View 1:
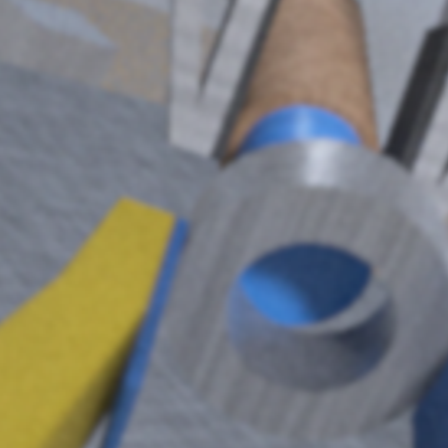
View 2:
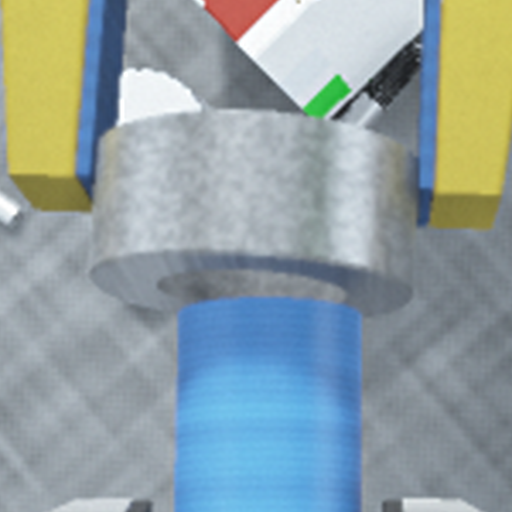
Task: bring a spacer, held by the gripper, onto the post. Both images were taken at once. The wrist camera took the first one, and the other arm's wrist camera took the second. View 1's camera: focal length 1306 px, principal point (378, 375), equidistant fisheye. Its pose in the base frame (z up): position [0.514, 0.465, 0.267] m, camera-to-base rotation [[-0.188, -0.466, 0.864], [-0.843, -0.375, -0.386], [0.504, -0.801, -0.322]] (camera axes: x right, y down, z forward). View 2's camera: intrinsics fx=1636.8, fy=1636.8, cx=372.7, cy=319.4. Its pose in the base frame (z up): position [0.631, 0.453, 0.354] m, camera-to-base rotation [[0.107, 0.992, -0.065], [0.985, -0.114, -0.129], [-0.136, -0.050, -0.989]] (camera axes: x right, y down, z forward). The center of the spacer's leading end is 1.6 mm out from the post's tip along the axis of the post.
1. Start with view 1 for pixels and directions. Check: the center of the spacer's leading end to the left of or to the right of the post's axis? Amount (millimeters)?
2 mm right
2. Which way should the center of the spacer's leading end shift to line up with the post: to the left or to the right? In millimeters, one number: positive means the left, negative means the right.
2
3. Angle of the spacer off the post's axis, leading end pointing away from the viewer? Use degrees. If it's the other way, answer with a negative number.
1
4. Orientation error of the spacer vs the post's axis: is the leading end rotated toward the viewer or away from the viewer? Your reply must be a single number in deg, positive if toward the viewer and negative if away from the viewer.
-1
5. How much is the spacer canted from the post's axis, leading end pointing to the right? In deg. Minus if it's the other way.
3
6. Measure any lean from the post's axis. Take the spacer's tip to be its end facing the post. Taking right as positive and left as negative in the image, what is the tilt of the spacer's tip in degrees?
3°
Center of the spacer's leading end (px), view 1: (316, 263)
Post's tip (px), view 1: (298, 260)
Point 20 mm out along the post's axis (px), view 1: (296, 379)
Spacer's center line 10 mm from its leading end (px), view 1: (311, 319)
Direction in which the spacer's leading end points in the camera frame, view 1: [0.00, -0.53, 0.85]
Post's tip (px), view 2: (270, 315)
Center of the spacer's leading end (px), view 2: (251, 291)
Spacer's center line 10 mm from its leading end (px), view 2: (259, 162)
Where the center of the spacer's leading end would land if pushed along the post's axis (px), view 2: (251, 312)
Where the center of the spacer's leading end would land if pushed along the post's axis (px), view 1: (316, 255)
